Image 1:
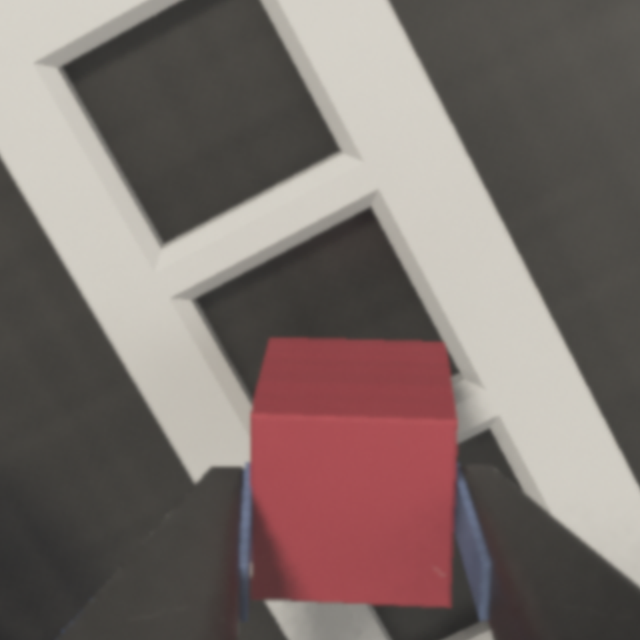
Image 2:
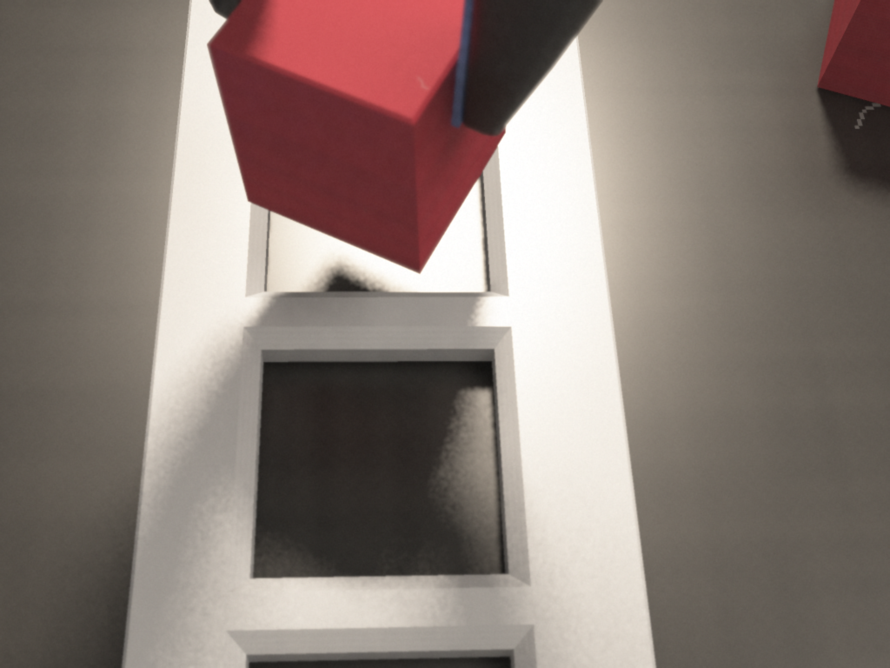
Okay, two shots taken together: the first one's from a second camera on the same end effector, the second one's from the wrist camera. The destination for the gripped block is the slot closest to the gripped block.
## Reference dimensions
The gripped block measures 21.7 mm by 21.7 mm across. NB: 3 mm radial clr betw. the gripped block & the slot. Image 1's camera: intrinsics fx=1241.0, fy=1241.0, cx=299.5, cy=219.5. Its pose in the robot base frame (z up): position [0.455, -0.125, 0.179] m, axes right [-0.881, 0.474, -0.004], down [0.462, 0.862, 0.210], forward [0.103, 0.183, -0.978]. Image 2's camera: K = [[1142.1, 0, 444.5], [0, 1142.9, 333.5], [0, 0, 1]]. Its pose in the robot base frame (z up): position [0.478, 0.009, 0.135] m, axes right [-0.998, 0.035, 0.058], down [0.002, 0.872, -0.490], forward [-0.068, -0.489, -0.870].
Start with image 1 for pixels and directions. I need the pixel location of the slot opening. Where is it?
x=328, y=344
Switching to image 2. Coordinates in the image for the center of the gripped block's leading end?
x=379, y=168
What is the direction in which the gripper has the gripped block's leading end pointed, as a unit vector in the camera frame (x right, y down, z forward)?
[0.00, 0.49, 0.87]
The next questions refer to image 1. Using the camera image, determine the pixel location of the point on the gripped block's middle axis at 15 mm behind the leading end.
x=353, y=471
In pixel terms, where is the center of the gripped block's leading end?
x=355, y=420
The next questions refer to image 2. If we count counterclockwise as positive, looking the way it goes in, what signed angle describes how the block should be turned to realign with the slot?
29°
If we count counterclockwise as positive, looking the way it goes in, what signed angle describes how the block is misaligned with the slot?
-29°
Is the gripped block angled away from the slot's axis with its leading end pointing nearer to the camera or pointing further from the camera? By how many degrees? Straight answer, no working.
0°
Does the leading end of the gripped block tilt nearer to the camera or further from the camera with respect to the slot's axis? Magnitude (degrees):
0°
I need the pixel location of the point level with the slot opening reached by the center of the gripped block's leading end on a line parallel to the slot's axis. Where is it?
x=378, y=233
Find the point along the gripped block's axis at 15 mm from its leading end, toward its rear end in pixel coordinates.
x=371, y=78
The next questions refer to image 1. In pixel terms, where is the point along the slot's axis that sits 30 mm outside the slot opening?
x=333, y=426
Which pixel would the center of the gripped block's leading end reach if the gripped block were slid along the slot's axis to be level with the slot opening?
x=351, y=385
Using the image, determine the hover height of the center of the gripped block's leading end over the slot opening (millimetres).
13
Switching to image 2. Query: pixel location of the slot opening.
x=377, y=190
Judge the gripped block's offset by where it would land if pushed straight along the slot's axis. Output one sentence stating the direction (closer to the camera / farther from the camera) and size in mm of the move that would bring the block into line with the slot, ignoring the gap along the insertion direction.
Move it 7 mm farther from the camera.
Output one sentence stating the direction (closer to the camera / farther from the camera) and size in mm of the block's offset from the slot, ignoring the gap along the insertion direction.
The block is 7 mm closer to the camera.
